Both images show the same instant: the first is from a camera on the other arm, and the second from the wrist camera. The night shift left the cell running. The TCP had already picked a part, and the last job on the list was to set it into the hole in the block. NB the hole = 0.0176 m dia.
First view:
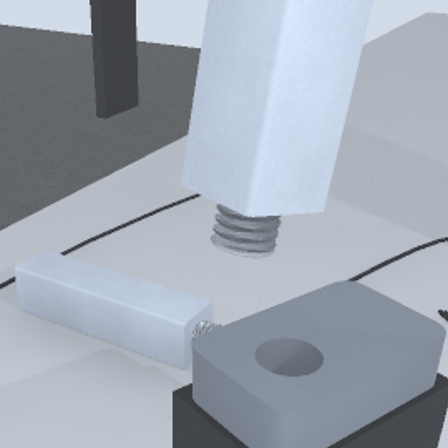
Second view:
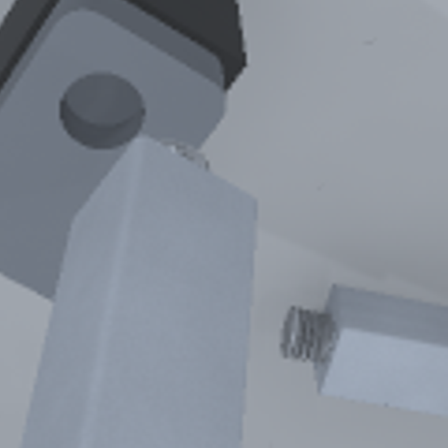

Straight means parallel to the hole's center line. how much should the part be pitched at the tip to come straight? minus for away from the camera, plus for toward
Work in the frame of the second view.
-9.5°
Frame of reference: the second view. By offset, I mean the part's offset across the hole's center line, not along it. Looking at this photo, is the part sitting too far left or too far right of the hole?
It's sitting too far right.
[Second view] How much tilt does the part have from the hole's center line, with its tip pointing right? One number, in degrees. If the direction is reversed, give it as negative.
4.8
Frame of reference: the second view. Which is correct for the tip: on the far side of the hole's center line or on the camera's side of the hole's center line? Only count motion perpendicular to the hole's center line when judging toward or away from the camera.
camera's side
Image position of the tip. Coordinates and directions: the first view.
[242, 246]
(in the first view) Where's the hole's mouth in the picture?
[289, 356]
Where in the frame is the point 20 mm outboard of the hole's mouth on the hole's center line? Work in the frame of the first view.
[296, 287]
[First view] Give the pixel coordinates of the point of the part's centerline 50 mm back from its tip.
[285, 23]
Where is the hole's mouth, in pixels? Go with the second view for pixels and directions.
[102, 111]
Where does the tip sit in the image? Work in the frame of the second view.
[169, 172]
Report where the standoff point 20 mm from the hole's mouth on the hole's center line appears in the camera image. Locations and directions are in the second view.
[97, 154]
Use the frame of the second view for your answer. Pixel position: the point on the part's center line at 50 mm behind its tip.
[140, 363]
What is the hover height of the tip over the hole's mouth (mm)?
29 mm
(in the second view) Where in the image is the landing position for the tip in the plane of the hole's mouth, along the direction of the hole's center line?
[169, 109]
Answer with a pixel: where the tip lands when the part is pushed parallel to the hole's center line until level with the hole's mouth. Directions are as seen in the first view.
[237, 346]
